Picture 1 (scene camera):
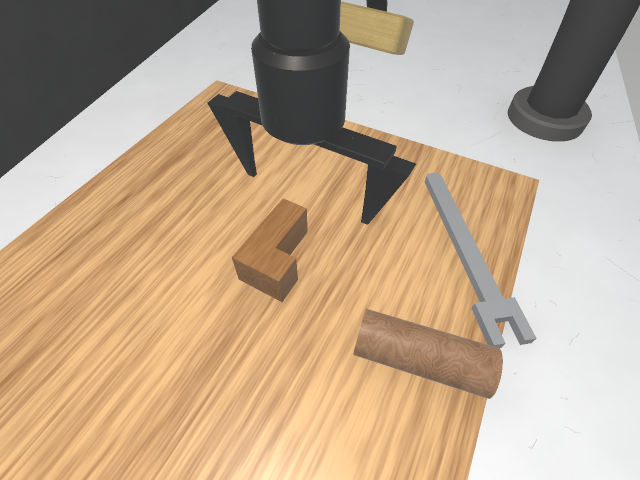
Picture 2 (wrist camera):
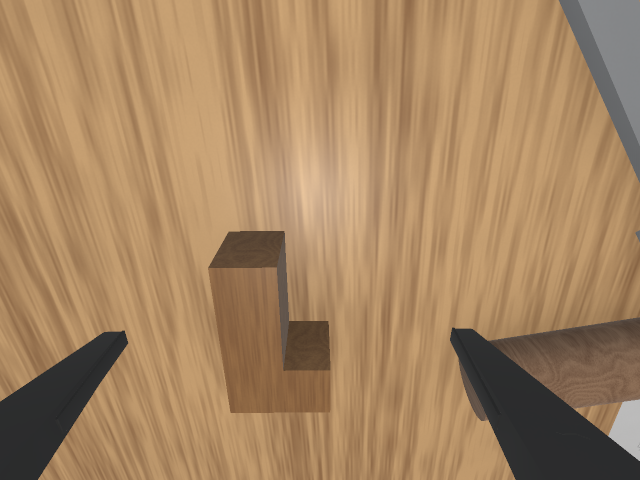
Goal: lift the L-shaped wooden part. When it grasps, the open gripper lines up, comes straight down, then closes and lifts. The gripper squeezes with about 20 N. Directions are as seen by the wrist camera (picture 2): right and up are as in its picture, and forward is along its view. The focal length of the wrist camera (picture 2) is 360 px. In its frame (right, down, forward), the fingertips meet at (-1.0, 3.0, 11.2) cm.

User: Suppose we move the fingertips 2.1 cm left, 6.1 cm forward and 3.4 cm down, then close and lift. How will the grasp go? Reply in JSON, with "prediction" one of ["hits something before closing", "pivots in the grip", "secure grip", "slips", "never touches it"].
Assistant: {"prediction": "secure grip"}

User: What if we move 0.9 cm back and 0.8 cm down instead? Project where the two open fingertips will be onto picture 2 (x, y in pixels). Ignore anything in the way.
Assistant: (110, 372) and (461, 369)

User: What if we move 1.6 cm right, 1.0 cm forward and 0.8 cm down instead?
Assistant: (188, 353) and (485, 350)

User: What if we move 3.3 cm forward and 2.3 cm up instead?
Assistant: (170, 256) and (421, 254)

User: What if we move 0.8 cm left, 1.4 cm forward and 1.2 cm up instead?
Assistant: (126, 291) and (414, 289)

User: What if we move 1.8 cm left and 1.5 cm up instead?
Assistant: (68, 289) and (392, 286)

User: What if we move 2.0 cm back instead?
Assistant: (84, 357) and (478, 353)

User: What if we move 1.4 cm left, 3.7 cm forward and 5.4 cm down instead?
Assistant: (141, 443) and (384, 441)
